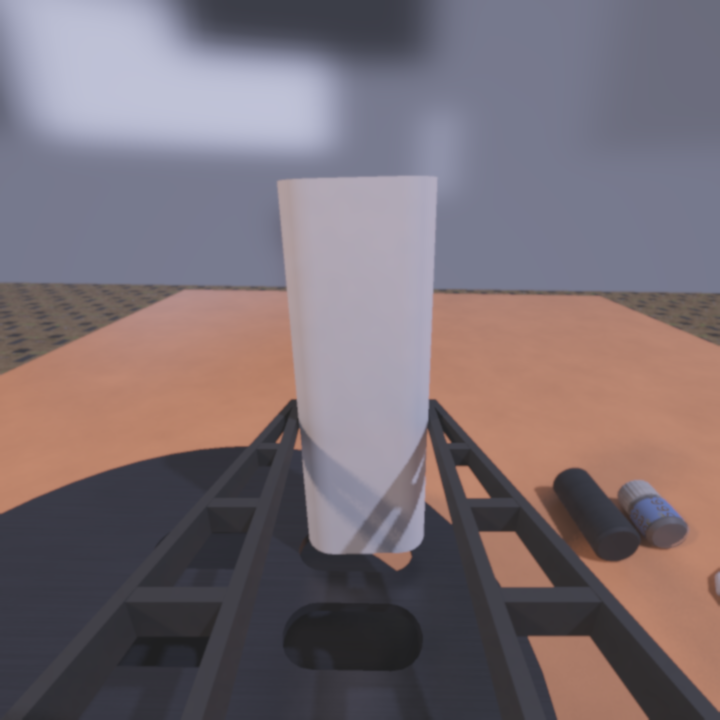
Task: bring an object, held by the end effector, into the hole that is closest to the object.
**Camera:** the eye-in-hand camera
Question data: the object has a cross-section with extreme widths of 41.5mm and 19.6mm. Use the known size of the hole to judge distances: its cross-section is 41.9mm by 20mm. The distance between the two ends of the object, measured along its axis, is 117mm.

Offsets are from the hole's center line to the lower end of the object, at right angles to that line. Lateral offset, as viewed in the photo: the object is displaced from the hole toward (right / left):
Right
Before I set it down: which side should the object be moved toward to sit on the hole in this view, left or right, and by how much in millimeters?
Left, 4 millimeters
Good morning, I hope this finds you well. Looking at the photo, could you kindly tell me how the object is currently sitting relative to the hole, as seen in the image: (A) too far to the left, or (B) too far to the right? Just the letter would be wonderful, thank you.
B
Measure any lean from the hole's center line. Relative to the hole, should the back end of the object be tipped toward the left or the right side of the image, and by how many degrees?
Toward the right side, 2 degrees
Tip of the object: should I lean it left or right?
Left.
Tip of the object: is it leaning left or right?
Right.
